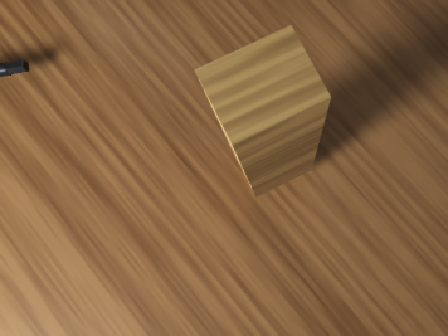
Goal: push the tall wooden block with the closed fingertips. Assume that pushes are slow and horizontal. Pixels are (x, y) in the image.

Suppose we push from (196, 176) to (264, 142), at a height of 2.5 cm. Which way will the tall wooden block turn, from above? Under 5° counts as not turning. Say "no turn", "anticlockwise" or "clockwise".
clockwise
